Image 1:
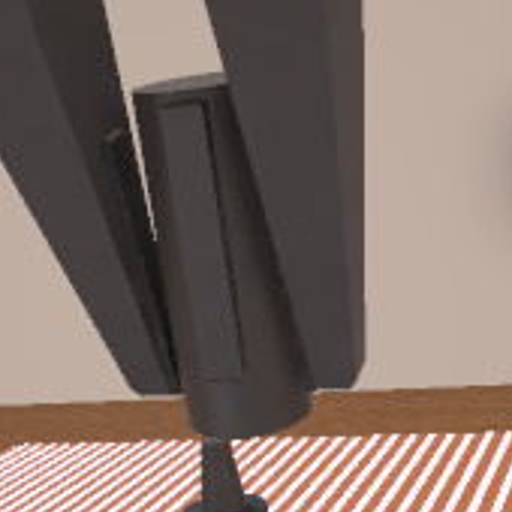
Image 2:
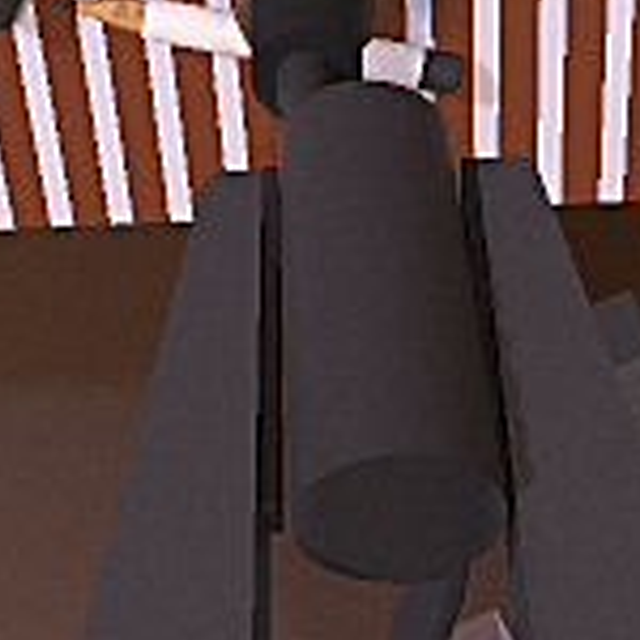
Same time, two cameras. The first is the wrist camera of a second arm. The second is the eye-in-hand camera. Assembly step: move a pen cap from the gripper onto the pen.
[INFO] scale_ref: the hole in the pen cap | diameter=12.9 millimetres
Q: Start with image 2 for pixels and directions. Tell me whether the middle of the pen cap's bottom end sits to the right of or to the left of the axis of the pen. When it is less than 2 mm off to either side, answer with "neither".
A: Right

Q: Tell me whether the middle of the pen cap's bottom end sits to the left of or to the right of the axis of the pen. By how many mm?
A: Right, 5 mm

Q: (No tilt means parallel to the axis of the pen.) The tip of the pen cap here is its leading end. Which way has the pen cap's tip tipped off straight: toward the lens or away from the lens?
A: Toward the lens, by 8°.

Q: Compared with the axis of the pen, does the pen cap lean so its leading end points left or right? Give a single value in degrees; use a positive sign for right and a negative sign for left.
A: -3

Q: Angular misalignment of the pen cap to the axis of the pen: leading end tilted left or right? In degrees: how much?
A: Left, 3 deg
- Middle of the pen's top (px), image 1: (214, 439)
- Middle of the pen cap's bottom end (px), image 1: (250, 413)
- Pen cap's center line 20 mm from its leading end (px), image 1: (226, 254)
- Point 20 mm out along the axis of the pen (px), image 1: (193, 279)
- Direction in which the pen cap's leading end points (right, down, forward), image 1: [0.14, 0.95, 0.29]
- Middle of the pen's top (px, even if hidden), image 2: (304, 127)
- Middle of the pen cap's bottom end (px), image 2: (362, 144)
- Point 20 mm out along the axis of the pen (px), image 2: (301, 261)
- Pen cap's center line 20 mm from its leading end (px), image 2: (378, 310)
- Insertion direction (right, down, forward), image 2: [0.04, -0.56, 0.82]
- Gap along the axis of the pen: 3 mm
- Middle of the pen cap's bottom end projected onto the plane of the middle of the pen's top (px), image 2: (362, 125)
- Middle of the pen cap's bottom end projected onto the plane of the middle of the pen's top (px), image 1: (254, 438)
